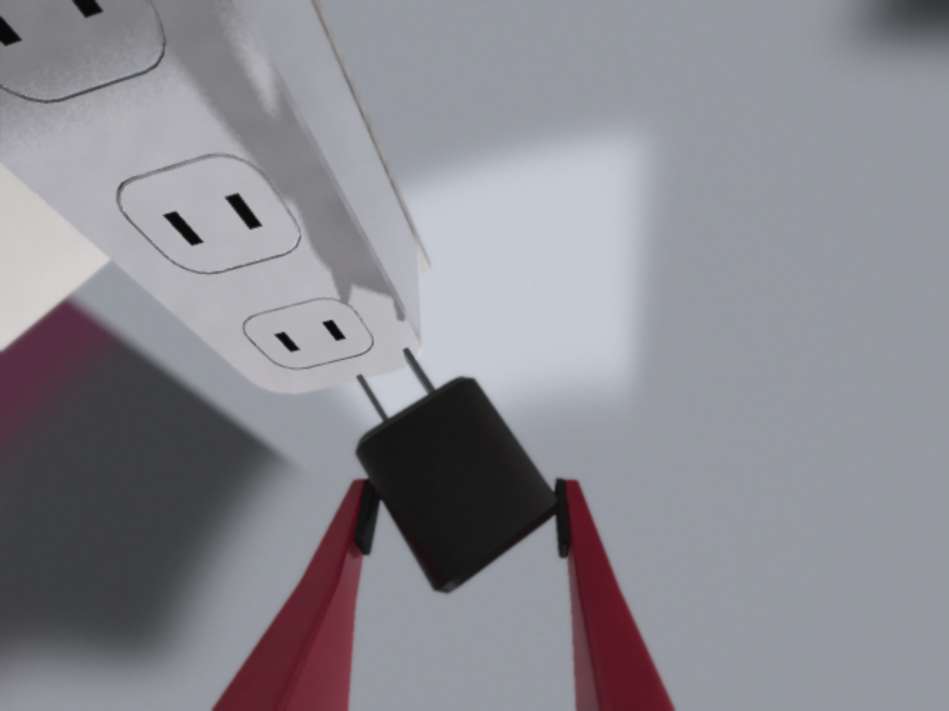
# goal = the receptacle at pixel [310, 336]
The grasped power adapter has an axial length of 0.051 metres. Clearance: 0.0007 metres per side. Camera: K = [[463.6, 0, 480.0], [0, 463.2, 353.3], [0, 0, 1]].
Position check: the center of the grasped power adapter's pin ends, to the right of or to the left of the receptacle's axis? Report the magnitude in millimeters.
17.9 mm right
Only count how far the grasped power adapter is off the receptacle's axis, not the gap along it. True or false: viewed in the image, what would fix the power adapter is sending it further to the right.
False
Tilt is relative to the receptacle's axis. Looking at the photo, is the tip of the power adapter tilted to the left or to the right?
To the left.
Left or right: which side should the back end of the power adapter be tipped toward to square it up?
Left
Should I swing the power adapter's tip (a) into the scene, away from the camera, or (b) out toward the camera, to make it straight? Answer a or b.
a
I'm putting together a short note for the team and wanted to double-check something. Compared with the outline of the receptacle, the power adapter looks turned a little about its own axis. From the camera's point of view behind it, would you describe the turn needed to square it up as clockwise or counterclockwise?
Counterclockwise
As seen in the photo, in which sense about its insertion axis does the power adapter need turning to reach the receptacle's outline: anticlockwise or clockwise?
anticlockwise
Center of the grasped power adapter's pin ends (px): (383, 365)
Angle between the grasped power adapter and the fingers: 42 deg
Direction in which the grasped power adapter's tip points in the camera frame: [-0.56, -0.79, 0.27]
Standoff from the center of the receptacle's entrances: 8.9 mm
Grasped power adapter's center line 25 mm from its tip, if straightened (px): (381, 457)
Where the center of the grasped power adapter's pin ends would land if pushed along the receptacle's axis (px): (384, 337)
